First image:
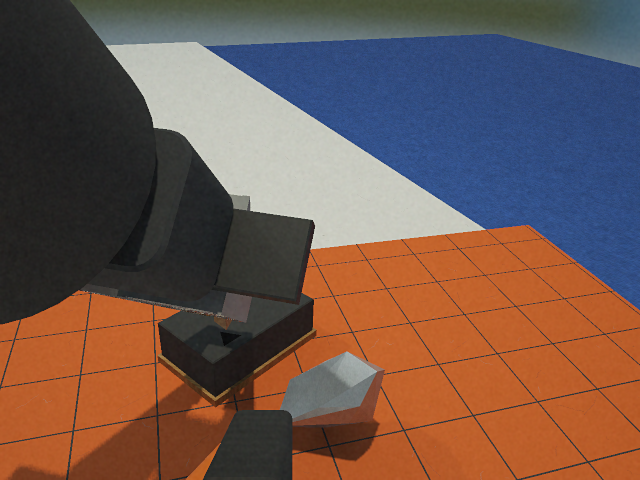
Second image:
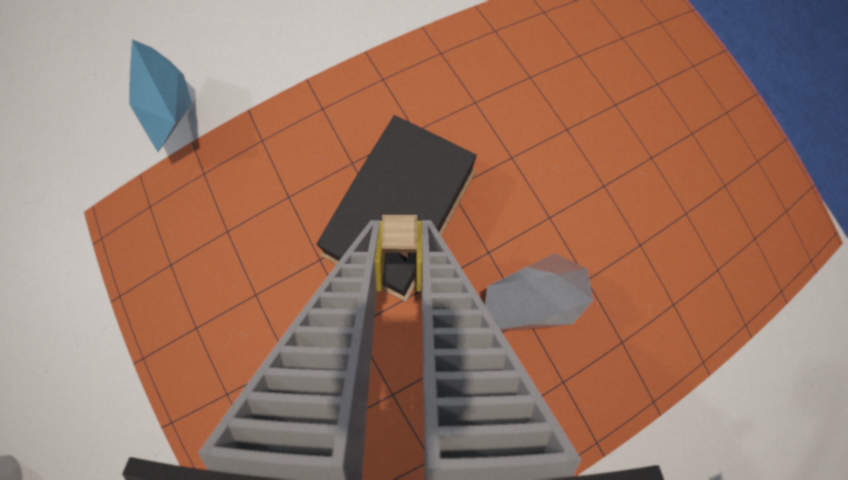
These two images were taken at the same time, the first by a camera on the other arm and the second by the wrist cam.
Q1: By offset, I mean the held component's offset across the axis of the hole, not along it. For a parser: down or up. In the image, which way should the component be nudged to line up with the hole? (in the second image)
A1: up
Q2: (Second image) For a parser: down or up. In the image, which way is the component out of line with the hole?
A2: down
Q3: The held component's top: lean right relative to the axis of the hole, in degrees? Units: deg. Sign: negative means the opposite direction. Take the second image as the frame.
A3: 0
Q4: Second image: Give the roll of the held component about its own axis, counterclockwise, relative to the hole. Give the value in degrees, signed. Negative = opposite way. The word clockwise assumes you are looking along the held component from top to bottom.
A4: +28
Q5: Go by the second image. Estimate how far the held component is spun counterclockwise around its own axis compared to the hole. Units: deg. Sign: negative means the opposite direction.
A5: +28
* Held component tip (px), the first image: (224, 323)
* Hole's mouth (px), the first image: (228, 337)
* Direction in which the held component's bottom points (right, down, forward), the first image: [-0.04, 0.87, 0.49]
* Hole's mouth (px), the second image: (404, 247)
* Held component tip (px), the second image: (401, 246)
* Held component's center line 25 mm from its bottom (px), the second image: (399, 232)
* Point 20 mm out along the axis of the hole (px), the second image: (403, 237)
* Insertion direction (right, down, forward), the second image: [-0.02, 0.22, 0.98]
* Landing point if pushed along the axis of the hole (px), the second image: (402, 251)
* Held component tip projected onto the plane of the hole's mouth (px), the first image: (225, 339)
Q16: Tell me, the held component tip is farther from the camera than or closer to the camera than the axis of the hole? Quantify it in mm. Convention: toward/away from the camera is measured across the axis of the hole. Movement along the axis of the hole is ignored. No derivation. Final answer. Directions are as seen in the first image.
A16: Closer, 1.1 mm
